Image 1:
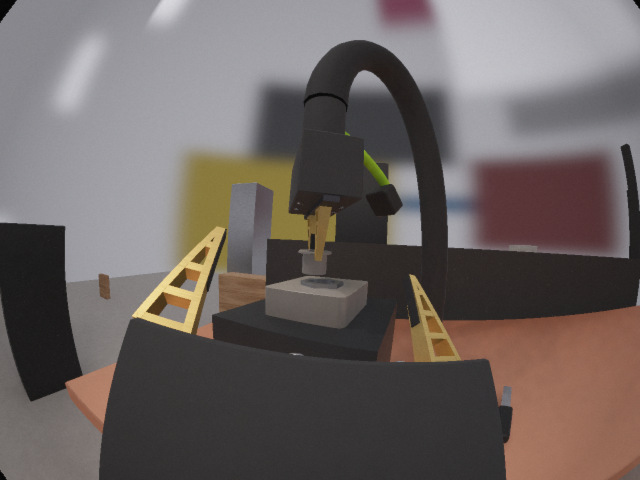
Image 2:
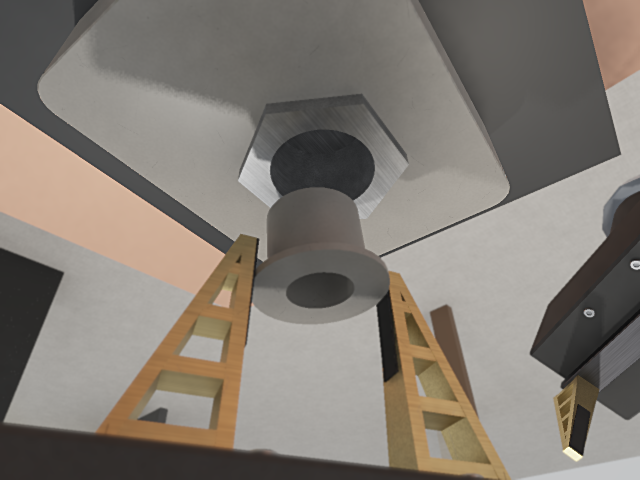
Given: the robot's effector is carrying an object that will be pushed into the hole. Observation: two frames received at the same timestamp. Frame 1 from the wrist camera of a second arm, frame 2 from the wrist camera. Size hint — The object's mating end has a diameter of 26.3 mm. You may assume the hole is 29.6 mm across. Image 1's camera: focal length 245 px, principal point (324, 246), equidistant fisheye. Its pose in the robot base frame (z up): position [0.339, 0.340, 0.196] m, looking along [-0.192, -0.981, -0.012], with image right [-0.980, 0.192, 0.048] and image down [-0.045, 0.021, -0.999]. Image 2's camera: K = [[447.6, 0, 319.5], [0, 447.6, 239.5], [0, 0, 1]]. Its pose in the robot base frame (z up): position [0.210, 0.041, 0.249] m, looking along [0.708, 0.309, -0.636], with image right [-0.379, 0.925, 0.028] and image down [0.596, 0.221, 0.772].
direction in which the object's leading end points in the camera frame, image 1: [-0.06, 1.00, 0.08]
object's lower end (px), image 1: (314, 272)
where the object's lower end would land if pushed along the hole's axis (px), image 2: (312, 196)
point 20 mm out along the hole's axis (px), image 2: (324, 226)
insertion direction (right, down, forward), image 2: [-0.03, -0.77, 0.64]
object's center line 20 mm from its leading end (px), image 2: (319, 278)
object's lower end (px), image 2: (312, 219)
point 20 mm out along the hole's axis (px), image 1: (323, 263)
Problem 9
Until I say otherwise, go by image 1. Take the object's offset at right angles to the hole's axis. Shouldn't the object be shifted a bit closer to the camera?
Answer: No
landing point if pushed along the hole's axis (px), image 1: (313, 281)
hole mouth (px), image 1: (322, 281)
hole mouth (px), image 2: (322, 172)
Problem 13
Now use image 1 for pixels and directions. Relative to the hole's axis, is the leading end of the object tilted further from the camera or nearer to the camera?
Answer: further
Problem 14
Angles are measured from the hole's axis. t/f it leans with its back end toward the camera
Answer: true
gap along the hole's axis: 9.3 mm
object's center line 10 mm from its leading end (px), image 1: (314, 263)
